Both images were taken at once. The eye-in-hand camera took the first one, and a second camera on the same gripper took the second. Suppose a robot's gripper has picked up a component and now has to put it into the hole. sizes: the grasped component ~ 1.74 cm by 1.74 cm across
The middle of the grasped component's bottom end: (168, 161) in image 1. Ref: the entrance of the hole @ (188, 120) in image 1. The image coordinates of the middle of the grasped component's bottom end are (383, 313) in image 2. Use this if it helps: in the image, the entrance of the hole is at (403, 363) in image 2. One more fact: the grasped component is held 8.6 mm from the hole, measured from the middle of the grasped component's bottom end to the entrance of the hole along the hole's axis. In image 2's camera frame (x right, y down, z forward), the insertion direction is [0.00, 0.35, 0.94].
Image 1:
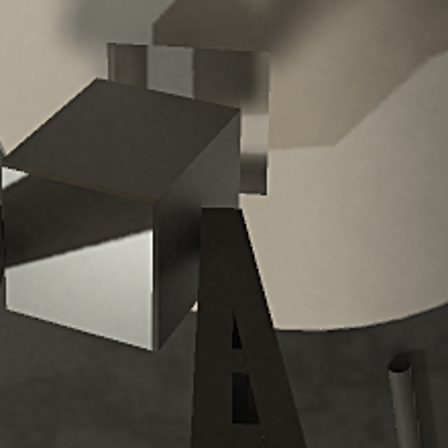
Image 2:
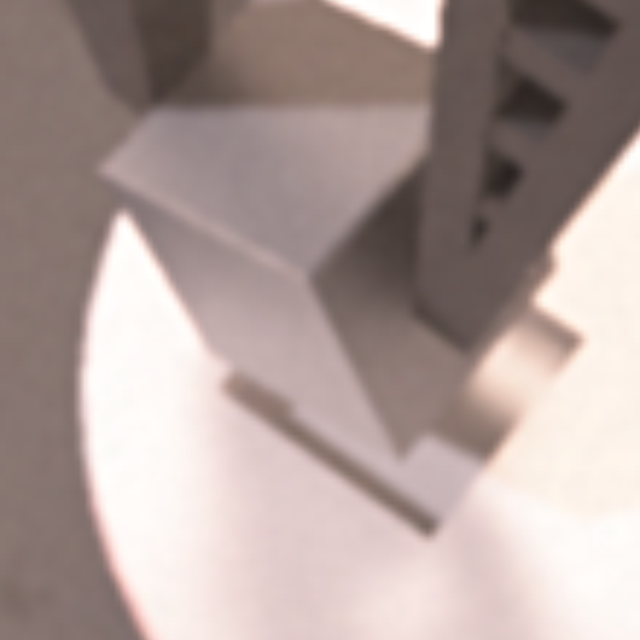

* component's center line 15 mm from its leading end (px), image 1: (106, 227)
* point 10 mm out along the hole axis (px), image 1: (176, 164)
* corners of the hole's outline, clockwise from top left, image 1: (107, 42), (270, 52), (266, 195), (109, 184)
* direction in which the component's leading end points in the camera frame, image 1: [0.39, -0.32, 0.86]
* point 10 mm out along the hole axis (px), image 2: (399, 307)
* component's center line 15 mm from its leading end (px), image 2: (320, 181)
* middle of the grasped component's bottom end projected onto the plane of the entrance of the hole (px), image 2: (387, 361)
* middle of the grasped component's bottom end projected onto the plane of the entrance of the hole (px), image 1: (179, 124)
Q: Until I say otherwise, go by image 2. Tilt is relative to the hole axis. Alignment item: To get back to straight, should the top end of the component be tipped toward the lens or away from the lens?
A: The top end should be tipped 12° toward the lens.
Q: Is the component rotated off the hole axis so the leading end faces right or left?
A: right
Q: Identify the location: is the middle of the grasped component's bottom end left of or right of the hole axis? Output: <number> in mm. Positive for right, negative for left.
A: -1
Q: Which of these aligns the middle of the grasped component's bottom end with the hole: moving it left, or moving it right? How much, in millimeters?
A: 1 mm right
